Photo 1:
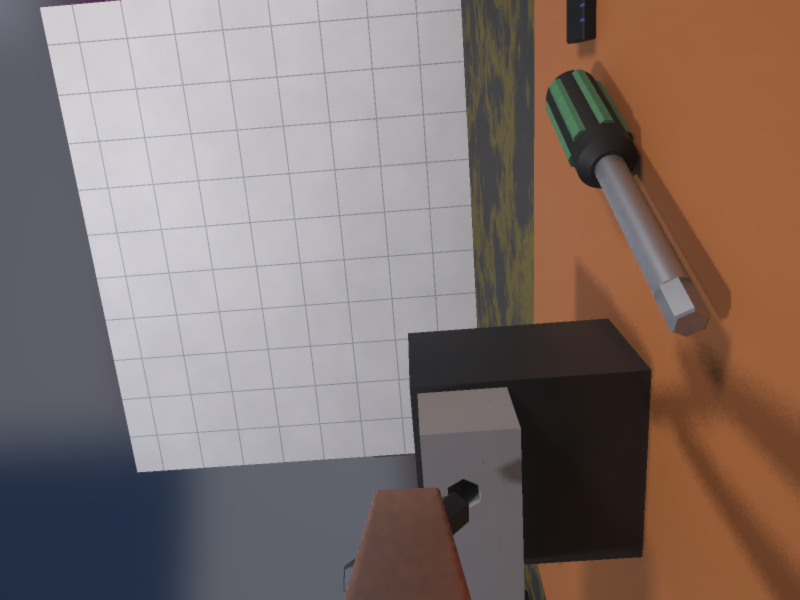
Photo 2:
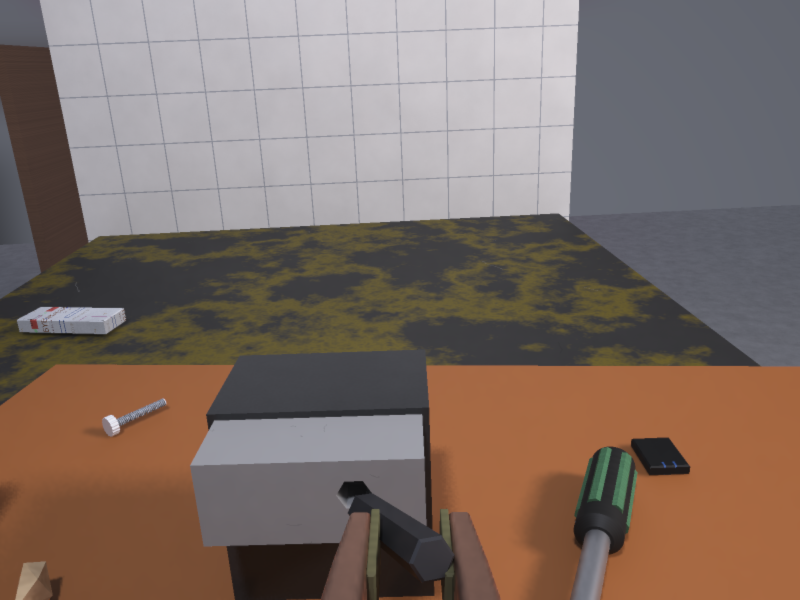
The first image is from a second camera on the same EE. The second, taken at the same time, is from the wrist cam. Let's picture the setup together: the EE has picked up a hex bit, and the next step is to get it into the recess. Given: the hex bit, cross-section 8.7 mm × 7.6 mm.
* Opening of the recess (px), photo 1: (464, 494)
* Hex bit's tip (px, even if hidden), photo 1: (455, 509)
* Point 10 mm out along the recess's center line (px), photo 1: (467, 519)
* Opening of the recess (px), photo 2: (354, 494)
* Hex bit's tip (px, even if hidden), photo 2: (364, 509)
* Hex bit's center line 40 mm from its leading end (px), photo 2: (419, 550)
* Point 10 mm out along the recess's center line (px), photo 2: (351, 519)
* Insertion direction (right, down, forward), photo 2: [0.01, -0.33, 0.94]
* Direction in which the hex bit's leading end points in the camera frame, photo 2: [-0.31, 0.11, 0.94]
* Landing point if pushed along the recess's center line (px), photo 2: (366, 484)
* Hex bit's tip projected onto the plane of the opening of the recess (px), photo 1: (451, 484)

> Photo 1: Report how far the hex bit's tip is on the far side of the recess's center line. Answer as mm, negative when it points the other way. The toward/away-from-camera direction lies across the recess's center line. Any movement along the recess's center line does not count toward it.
-3.6

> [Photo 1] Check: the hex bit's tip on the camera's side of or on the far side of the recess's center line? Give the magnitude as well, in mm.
Camera's side, 3.6 mm

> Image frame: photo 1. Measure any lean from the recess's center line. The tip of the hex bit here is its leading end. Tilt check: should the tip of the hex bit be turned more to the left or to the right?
left

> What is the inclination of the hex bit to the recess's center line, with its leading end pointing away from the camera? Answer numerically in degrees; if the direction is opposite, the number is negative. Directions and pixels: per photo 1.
23

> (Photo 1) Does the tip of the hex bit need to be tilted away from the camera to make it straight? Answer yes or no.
no

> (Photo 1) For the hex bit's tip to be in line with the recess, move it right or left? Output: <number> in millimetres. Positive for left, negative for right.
-2.8

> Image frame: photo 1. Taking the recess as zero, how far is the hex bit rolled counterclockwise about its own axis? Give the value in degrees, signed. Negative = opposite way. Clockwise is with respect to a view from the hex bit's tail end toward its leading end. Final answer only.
-2

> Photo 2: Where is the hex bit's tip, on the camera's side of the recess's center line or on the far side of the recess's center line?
Camera's side

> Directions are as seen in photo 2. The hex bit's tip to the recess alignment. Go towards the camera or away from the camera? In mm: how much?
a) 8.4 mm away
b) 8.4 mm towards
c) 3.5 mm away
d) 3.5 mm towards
c
